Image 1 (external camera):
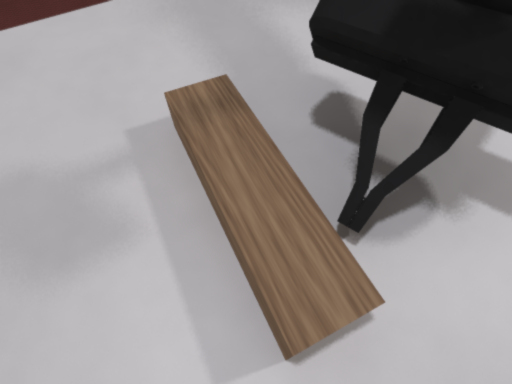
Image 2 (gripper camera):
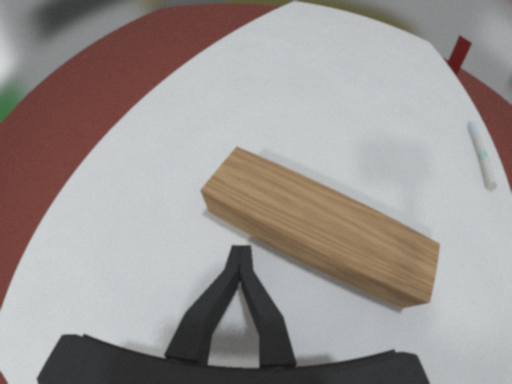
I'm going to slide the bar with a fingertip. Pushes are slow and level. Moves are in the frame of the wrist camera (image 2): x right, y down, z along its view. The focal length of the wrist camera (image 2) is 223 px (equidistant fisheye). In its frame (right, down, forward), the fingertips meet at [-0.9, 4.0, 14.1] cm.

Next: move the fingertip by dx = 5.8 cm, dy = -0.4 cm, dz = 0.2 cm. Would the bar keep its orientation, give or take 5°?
Yes

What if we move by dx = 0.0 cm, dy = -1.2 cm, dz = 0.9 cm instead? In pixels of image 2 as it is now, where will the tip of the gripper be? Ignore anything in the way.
[242, 233]
